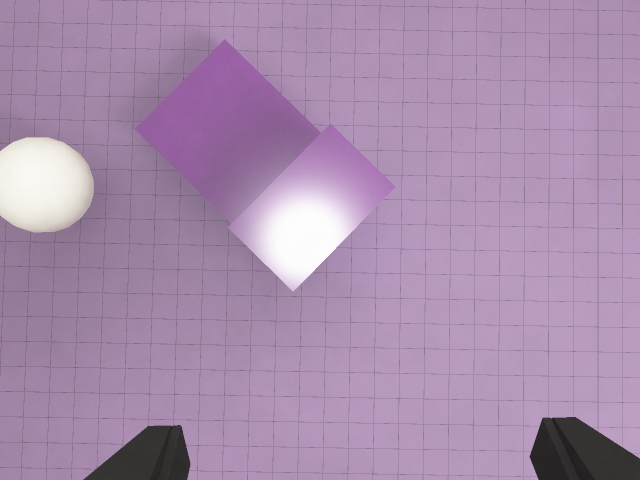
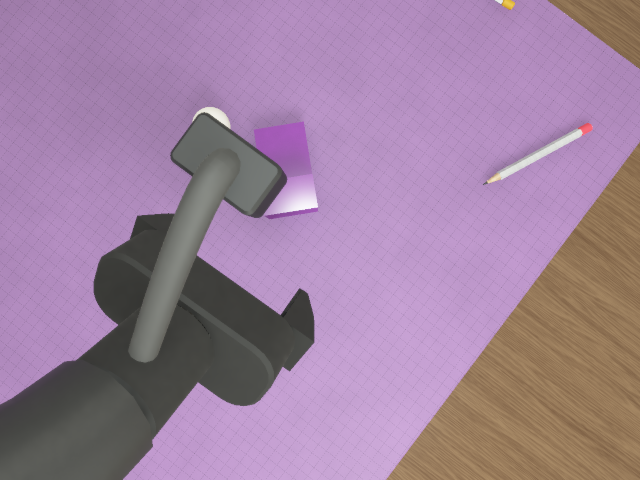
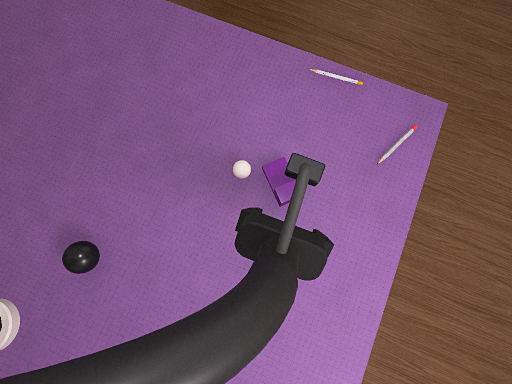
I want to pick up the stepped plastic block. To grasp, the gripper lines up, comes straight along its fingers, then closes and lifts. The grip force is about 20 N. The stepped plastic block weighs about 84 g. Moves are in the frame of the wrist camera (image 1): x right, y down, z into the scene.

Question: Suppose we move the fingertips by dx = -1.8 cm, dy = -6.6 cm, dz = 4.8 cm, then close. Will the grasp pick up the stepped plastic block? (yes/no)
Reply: yes

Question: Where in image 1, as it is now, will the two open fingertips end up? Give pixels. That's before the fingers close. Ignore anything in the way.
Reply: (169, 196) and (424, 191)

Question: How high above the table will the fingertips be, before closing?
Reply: 3.1 cm
